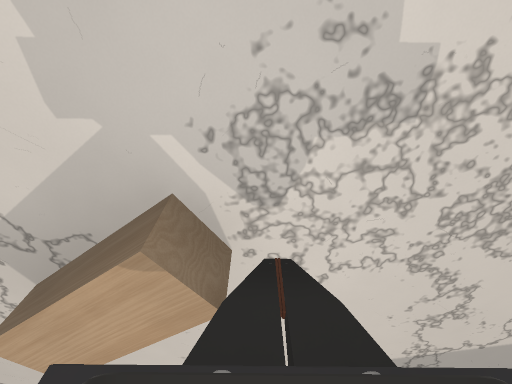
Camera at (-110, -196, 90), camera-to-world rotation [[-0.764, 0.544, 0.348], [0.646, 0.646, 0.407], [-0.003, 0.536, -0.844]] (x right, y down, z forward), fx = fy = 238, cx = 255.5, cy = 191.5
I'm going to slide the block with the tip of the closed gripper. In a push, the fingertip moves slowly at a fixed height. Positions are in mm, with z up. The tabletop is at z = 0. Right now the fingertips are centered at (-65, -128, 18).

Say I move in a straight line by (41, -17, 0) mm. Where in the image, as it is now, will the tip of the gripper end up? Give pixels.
(184, 281)

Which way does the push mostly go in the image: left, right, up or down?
left

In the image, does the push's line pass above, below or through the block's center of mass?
Through it

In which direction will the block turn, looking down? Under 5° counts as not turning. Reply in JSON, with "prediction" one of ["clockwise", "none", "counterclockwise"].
{"prediction": "none"}

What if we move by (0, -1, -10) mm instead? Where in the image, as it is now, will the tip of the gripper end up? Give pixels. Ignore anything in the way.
(274, 244)
